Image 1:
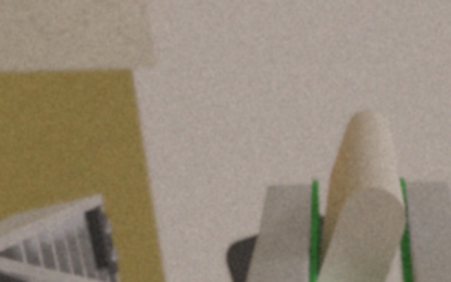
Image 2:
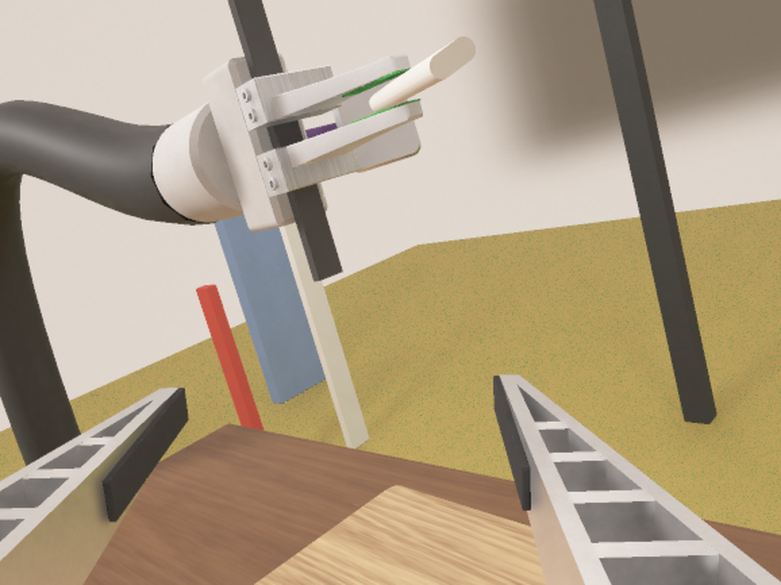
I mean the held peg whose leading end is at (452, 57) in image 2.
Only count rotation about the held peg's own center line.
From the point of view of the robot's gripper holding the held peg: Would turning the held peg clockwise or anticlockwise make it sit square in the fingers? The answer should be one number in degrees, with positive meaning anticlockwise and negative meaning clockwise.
20
